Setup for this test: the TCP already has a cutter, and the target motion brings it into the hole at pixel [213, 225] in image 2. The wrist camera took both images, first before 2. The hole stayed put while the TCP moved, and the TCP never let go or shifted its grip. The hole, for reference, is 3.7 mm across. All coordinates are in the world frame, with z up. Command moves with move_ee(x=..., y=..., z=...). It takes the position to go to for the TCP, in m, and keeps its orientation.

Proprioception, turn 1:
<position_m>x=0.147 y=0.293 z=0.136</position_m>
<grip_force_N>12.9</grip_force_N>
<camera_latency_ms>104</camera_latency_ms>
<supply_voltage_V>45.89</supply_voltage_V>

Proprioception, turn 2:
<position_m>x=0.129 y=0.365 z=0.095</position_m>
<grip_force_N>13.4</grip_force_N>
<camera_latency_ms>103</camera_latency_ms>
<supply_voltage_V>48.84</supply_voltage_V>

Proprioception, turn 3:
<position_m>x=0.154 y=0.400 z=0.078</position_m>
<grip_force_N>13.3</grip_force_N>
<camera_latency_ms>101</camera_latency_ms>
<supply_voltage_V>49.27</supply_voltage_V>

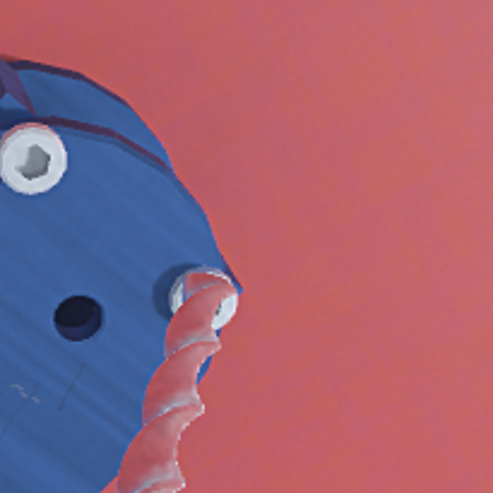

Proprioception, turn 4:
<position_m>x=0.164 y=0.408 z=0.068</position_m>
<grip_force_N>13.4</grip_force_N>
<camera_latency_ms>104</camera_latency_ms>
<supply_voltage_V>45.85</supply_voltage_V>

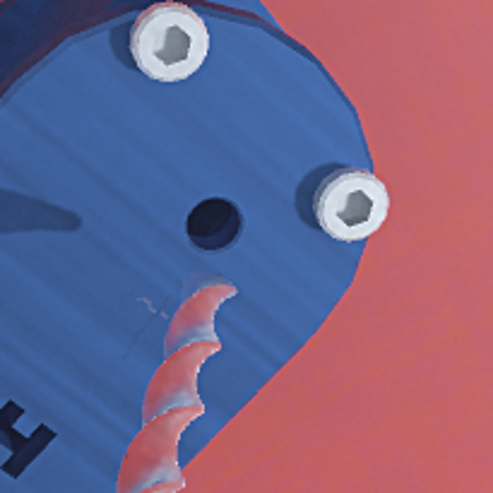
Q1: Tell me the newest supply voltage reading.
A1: 45.85 V
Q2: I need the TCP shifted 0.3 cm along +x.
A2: move_ee(x=0.167, y=0.408, z=0.068)
